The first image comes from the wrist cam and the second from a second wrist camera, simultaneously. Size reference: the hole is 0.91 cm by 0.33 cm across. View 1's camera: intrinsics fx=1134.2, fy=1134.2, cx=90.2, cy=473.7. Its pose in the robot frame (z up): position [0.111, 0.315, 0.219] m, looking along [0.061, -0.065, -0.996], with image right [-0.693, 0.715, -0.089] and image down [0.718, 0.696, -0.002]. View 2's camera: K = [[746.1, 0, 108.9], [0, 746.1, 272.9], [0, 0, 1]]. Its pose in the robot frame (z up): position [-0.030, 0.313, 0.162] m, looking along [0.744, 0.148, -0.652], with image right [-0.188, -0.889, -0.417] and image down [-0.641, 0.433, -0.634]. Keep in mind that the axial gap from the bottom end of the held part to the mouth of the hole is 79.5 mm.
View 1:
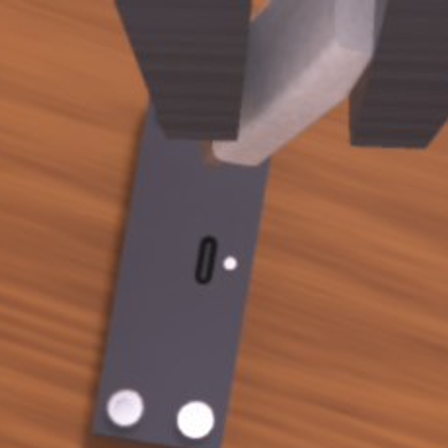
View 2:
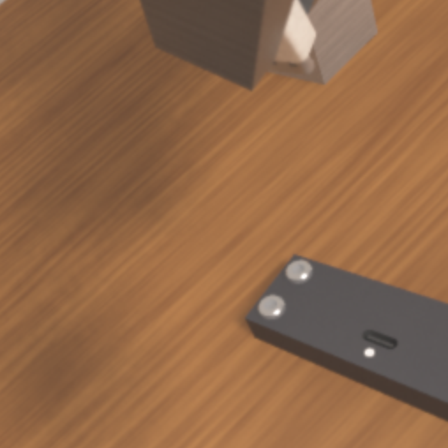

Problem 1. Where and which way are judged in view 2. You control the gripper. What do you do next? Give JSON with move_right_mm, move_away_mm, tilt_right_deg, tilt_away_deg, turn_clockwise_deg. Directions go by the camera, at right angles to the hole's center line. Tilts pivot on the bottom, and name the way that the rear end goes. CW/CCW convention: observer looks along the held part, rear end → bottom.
{"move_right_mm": 0.3, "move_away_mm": -0.6, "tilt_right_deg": 9, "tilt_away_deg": 21, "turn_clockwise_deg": 6}
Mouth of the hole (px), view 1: [206, 260]
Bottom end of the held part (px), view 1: [211, 133]
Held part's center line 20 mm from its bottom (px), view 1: [293, 59]
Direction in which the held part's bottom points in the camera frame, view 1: [-0.30, 0.07, 0.95]
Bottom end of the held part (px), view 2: [291, 67]
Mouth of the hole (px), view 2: [379, 339]
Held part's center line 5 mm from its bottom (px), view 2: [282, 51]
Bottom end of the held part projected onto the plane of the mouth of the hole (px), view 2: [377, 337]
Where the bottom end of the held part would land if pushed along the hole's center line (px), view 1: [204, 263]
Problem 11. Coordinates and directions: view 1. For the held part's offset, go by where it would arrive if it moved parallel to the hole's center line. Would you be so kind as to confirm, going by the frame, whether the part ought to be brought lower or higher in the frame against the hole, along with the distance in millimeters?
Higher, 0.6 mm
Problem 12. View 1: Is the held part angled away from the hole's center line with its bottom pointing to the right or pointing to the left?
Left
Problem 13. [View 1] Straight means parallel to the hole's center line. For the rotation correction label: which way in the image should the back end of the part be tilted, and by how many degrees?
Left, 22°
